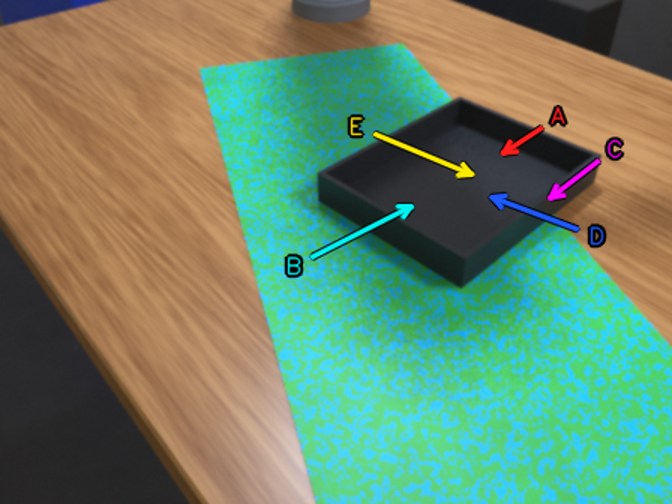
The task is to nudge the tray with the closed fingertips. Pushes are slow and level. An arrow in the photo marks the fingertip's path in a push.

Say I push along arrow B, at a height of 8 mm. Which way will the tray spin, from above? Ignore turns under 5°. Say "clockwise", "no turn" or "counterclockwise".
no turn

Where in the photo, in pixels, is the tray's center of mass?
[459, 183]

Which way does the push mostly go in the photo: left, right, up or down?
right

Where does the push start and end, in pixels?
From [312, 256] to [411, 206]
